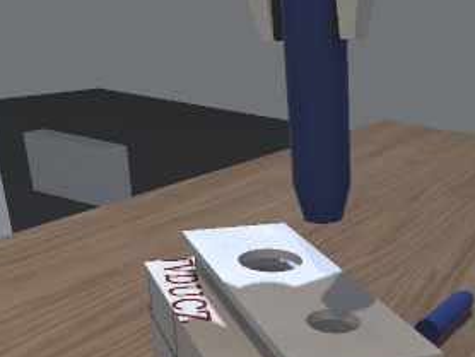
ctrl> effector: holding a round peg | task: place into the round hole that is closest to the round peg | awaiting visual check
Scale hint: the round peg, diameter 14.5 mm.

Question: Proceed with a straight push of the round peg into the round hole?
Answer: Not yet. Tilt the round peg's rear end 5.3 deg to the right and 3.6 deg toward the viewer, pivoting on its lower end. Move the round peg 4 mm to the right. Then push it straight in.

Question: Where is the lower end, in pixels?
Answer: [323, 218]

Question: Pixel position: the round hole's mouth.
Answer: [333, 320]

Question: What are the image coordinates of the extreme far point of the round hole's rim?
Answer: [333, 309]

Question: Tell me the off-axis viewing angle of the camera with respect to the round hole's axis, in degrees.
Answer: 64.0 deg

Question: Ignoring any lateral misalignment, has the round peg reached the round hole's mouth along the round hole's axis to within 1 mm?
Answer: No

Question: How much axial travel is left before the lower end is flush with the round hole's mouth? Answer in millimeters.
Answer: 29 mm

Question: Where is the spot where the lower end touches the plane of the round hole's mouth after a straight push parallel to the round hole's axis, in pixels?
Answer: [318, 320]
